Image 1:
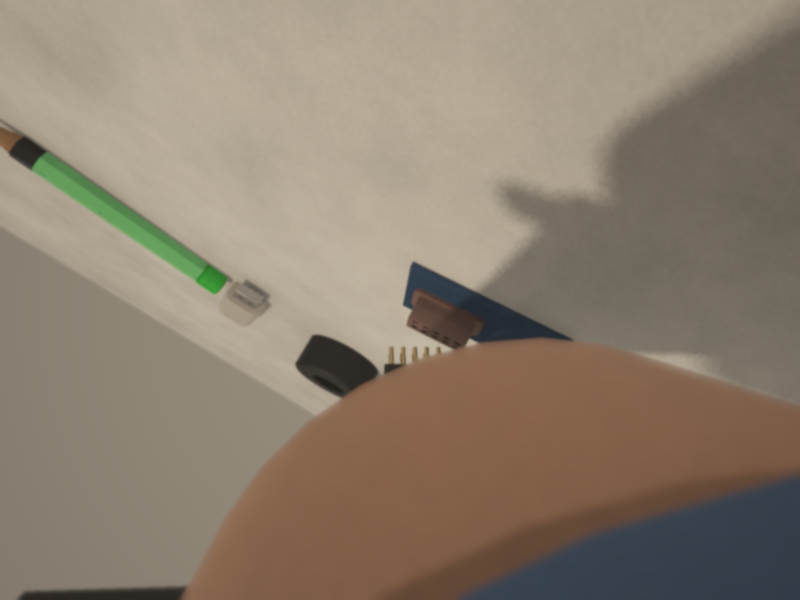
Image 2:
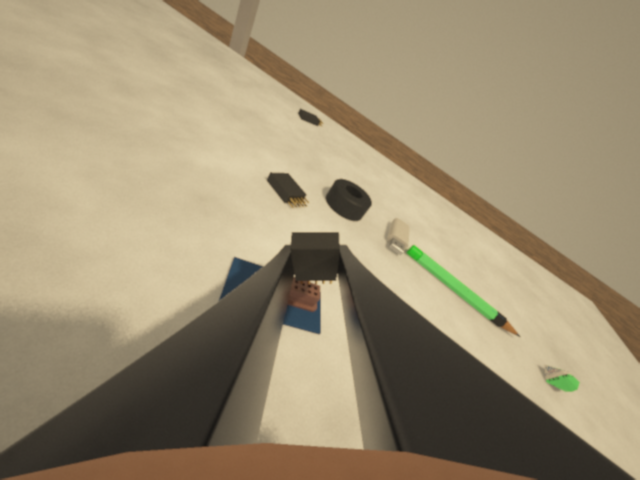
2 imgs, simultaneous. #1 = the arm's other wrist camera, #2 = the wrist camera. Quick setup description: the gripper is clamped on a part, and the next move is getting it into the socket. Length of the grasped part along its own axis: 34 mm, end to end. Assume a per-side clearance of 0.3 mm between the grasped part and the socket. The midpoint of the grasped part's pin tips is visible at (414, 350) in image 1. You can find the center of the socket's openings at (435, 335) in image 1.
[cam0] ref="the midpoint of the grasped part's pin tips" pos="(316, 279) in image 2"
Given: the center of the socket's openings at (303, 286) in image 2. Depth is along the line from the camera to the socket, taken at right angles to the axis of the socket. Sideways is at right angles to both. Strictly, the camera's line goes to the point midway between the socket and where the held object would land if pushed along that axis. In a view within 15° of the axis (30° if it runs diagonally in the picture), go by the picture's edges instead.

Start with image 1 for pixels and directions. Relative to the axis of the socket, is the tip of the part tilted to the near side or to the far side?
Far side
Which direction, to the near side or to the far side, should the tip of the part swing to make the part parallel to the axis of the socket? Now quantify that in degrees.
18.3 degrees to the near side
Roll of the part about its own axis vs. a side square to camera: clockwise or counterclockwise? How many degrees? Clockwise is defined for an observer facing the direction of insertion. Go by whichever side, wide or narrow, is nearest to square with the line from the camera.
6.7 degrees clockwise
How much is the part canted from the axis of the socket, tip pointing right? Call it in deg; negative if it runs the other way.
-25.9
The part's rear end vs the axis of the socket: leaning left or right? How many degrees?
25.9 degrees right
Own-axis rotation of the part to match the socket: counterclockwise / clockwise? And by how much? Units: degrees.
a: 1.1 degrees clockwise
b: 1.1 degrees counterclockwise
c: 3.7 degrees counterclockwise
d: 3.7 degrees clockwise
d
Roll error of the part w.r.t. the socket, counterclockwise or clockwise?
Counterclockwise
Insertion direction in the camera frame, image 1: [0.44, -0.82, 0.36]
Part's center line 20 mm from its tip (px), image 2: (315, 258)
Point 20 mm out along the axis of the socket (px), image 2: (322, 261)
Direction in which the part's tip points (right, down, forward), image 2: [0.00, 0.56, 0.83]
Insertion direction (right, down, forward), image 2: [-0.46, 0.68, 0.57]
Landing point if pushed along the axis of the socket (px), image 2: (309, 288)
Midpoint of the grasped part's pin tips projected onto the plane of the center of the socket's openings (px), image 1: (425, 330)
